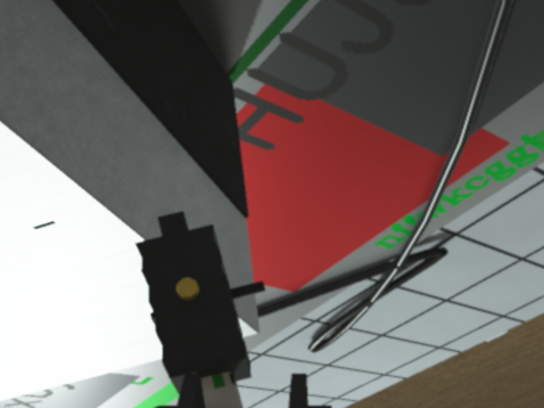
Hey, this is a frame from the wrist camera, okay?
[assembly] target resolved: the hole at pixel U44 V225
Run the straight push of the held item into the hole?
No. Tilt the held item's rear end 8 deg to the left and 3 deg away from the viewer, pivoting on its tip. Twist it 19 deg anticlockwise, as seen from its rear end. Shift the held item 17.5 mm to the left and 22.6 mm away from the viewer. Then slide it straight in.
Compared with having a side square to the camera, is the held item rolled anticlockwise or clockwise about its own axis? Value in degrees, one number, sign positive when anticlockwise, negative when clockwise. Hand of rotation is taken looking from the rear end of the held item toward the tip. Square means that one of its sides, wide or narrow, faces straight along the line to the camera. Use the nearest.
3
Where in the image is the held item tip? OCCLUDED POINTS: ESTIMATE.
x=170, y=215
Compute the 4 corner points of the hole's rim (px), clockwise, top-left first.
x=31, y=227, x=53, y=220, x=57, y=223, x=35, y=230
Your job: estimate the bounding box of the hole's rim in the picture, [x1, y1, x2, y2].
[31, 220, 57, 230]
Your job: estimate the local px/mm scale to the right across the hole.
6.8
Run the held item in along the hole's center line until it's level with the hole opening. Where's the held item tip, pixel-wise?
x=164, y=140
